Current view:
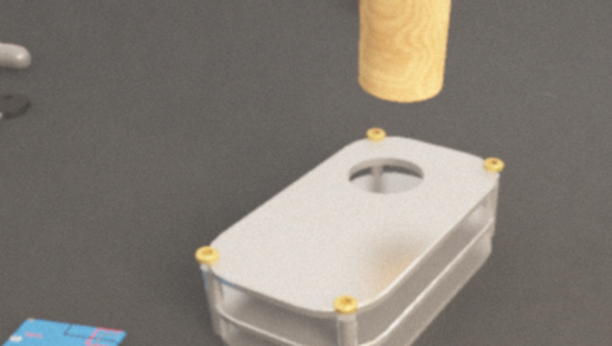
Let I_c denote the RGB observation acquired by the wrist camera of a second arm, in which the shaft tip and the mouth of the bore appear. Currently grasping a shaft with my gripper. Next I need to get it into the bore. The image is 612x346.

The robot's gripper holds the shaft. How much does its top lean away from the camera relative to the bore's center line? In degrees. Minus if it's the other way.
-5

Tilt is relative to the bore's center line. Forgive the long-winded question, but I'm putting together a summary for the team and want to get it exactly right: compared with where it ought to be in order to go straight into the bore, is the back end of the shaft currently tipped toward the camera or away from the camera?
Toward

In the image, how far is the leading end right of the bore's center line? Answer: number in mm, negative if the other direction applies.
+4.7

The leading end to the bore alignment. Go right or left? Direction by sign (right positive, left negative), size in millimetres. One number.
-4.7

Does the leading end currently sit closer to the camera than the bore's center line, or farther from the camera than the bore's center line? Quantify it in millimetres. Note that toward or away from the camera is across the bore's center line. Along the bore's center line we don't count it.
0.4 mm farther

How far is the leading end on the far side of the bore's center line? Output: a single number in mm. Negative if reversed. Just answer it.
+0.4

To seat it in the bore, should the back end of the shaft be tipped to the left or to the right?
left

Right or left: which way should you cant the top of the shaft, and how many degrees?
Left, 3 degrees
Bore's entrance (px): [386, 175]
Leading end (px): [400, 81]
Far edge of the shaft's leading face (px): [400, 62]
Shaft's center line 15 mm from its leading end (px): [403, 32]
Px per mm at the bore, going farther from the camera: 1.4
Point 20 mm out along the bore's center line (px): [385, 117]
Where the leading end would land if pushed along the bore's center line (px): [400, 174]
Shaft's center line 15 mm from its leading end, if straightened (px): [400, 30]
